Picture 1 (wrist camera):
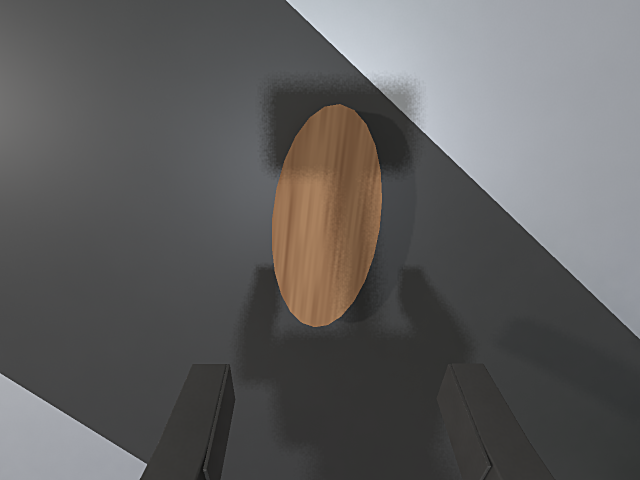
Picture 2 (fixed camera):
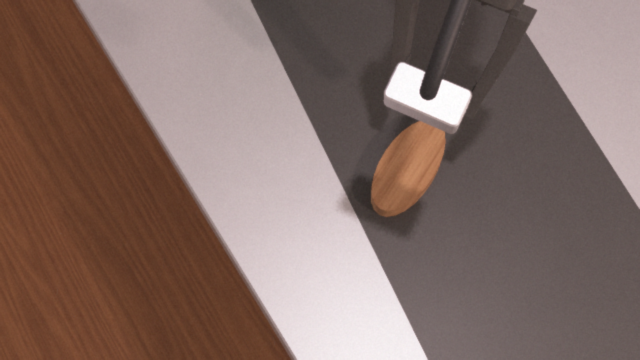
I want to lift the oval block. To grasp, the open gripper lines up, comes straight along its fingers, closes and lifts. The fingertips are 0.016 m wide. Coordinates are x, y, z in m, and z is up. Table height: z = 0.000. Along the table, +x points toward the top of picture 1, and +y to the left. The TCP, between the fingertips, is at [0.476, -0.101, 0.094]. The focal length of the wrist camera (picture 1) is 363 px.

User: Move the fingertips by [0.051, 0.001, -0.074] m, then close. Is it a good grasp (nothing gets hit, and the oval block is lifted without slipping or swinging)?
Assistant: No

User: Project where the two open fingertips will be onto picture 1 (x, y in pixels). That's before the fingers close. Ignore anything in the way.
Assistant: [257, 184] and [390, 187]
